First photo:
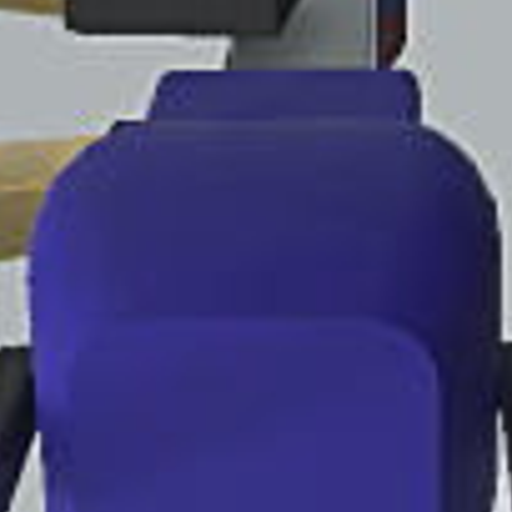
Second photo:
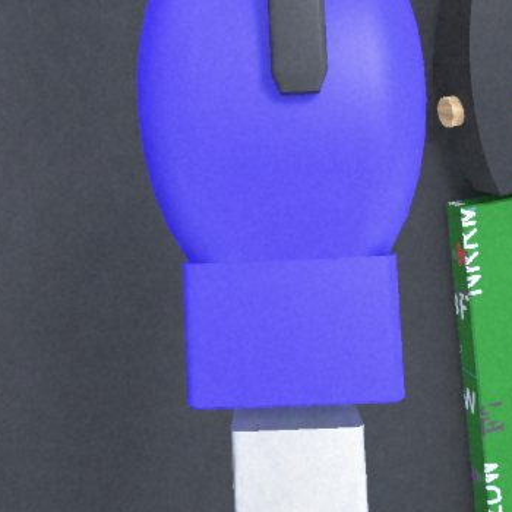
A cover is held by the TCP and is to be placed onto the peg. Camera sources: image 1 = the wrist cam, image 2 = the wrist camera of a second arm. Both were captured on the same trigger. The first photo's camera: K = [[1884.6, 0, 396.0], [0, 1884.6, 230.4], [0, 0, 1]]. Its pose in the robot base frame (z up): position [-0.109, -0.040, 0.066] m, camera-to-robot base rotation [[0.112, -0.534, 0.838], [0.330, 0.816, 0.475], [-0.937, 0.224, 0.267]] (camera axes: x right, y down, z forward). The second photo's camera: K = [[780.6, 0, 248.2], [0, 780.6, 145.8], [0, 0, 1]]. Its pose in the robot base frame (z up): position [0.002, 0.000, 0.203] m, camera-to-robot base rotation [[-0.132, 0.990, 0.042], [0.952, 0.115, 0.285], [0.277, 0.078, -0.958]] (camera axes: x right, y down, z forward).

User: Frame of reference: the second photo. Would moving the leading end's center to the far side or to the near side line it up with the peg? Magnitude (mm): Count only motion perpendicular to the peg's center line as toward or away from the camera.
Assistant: 0.0 mm

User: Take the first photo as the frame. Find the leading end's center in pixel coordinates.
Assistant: [291, 191]

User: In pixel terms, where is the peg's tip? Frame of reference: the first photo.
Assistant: [293, 177]

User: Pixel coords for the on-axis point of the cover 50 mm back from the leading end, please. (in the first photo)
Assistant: [257, 465]

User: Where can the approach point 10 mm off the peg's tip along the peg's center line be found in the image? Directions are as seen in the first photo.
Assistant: [288, 218]

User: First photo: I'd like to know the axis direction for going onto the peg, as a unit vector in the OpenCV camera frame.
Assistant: [-0.01, -0.37, 0.93]

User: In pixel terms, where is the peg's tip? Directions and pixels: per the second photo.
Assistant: [295, 412]

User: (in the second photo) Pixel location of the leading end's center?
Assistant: [293, 382]

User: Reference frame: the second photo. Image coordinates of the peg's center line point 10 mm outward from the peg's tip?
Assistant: [291, 326]

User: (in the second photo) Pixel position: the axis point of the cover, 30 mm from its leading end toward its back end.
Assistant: [281, 130]

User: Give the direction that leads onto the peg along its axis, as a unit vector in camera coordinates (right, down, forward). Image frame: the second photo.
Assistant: [0.05, 1.00, -0.09]

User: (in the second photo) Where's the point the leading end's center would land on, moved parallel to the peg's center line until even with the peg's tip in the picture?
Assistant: [295, 412]

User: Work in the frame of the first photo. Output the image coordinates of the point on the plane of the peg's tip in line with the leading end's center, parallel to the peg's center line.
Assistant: [293, 177]

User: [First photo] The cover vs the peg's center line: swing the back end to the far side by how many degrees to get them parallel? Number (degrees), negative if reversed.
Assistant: 0
